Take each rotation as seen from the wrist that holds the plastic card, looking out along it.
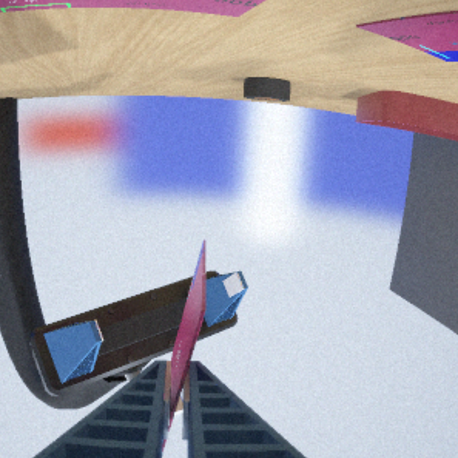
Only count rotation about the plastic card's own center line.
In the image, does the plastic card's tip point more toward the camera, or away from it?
away
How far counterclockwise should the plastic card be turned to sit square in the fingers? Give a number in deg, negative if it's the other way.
12.4
